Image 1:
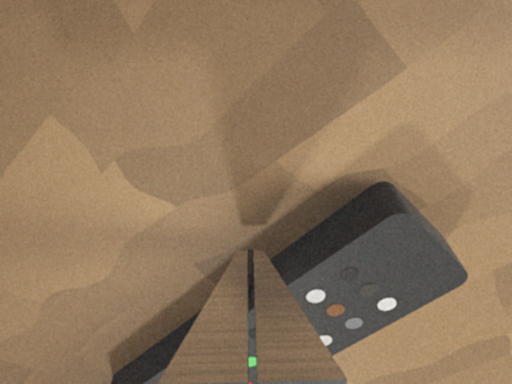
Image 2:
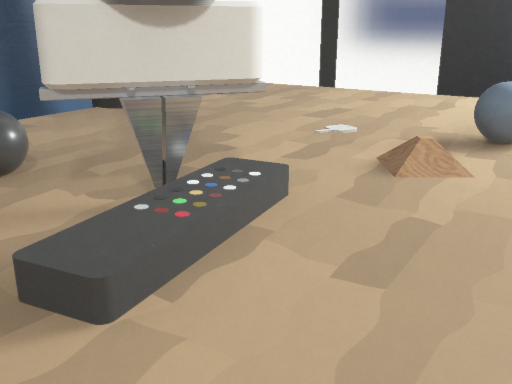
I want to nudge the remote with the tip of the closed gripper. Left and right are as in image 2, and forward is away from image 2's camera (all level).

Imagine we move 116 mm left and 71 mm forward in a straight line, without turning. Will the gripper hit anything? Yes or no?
Yes
